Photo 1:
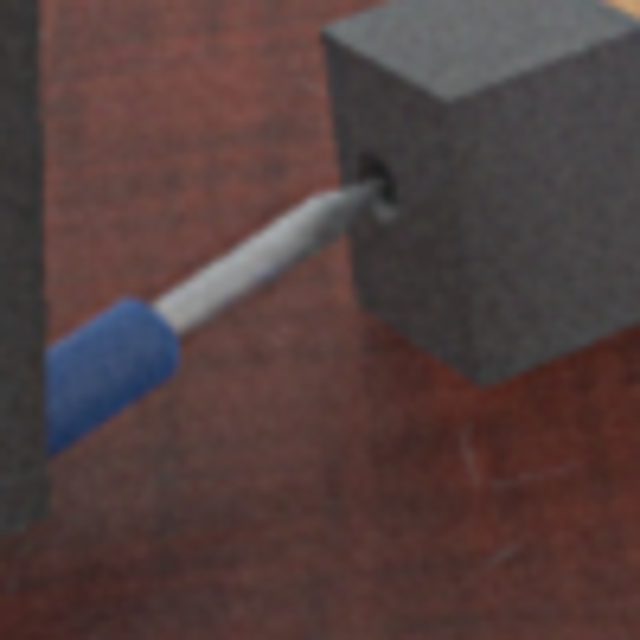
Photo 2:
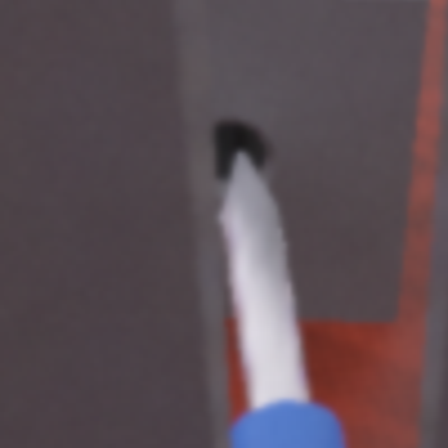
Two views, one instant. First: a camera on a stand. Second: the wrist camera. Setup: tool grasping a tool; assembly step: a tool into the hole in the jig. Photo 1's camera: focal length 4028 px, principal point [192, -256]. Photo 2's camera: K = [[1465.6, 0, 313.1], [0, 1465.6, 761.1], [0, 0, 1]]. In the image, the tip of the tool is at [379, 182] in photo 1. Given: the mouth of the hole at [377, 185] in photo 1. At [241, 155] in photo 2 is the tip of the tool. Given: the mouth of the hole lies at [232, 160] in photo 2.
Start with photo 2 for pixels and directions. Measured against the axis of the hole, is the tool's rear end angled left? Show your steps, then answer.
Leading end at [241, 155]
30 mm back along its center line: [274, 370]
If it were straight, that would be at [230, 339]
The difference has a component of 45.6 px right
At about 10.26 px/mm, that's 45.6 / 10.26 = 4.4 mm
Its rear end leans asin(4.4 / 30) = 8° that way, so its leading end points left
Answer: no

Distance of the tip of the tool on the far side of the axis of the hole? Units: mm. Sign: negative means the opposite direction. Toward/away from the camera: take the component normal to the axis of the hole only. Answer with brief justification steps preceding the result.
Photo 2: leading end at [241, 155], hole at [232, 160]
Photo 1: leading end at [379, 182], hole at [377, 185]
Let g be the gap along the axis, d the offset away from photo 2's camera, and s the offset to the right in photo 2
s ≈ 1.0 mm
In photo 2 it looks -0.6 mm out along the axis: 0.55 g + 0.83 d = -0.6
In photo 1 it looks -0.3 mm out along the axis: 0.9 g + 0.24 d - 0.36 s = -0.3
Solving: g = 0.3 mm, d = -0.9 mm
Answer: -0.9

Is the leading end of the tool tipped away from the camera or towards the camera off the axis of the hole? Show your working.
Leading end at [241, 155]
30 mm back along its center line: [274, 370]
If it were straight, that would be at [230, 339]
The difference has a component of 31.2 px away from the camera
At about 8.1 px/mm, that's 31.2 / 8.1 = 3.9 mm
Its rear end leans asin(3.9 / 30) = 7° that way, so its leading end points towards the camera
Answer: towards

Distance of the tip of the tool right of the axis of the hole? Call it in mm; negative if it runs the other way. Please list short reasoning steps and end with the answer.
Leading end at [241, 155], hole at [232, 160]
Gap along the axis ≈ 0.2 mm
Pushed straight in, it lands at [241, 153]
Its miss has a component of 8.8 px right
Scale that way ≈ 9.28 px/mm
Offset = 8.8 / 9.28 = 0.9 mm
Answer: 0.9

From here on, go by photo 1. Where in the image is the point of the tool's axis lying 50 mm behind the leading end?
[75, 387]

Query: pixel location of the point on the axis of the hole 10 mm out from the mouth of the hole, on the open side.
[310, 211]

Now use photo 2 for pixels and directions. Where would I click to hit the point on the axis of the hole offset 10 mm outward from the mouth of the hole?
[228, 216]

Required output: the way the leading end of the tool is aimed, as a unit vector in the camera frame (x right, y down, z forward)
[-0.13, -0.89, 0.44]

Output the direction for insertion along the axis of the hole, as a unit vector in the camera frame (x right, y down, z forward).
[0.01, -0.83, 0.56]

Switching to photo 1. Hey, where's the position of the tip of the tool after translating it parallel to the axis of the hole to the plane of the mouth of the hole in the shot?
[381, 182]

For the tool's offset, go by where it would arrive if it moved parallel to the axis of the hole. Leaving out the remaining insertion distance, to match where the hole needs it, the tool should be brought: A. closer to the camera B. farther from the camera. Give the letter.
B

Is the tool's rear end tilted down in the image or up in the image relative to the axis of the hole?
down
